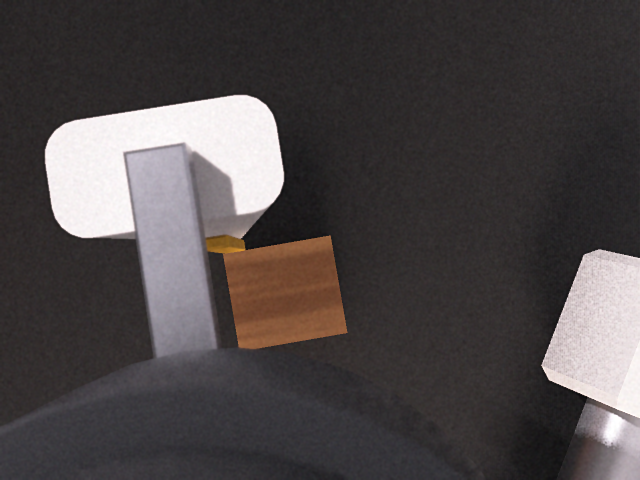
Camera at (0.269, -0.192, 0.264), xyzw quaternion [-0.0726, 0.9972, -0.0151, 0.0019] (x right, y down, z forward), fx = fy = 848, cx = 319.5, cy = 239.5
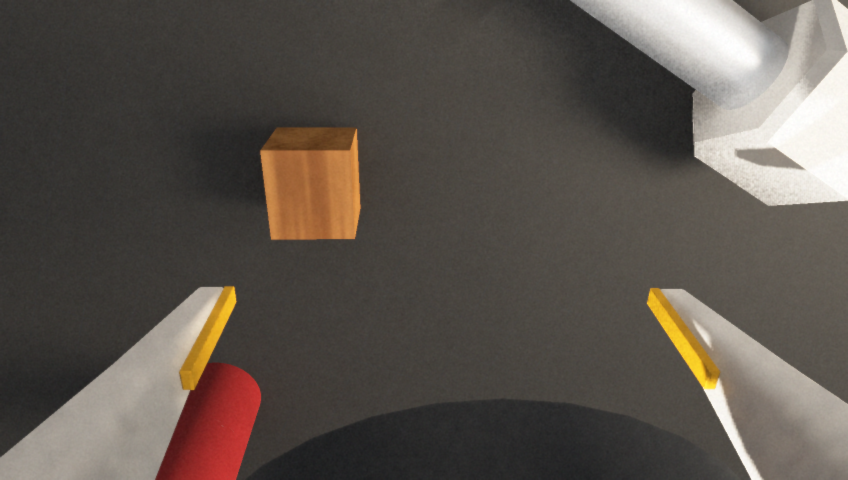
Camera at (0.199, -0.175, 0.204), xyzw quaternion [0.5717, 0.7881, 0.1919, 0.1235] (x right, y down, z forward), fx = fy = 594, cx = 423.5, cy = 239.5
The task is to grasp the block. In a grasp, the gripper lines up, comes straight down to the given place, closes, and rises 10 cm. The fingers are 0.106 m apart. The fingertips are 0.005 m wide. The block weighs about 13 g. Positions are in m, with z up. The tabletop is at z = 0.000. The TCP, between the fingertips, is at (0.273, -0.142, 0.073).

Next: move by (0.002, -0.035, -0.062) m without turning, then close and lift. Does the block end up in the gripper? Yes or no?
Yes
